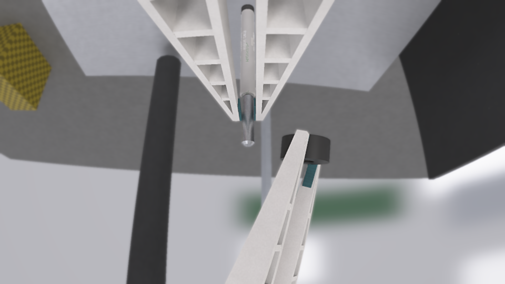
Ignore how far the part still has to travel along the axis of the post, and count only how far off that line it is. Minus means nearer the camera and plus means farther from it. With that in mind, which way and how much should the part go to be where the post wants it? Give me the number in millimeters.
+11 mm

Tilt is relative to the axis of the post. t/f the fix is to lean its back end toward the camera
true

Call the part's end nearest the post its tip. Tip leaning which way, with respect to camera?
Toward the camera.

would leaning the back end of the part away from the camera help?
no

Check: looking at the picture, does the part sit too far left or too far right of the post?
Too far right

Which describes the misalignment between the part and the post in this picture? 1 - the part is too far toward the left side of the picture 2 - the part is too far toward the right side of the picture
2

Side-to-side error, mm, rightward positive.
27 mm

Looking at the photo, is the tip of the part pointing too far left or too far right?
It's pointing too far right.

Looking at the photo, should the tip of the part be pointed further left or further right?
It should be pointed further left.

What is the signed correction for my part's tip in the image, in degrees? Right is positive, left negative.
-7°
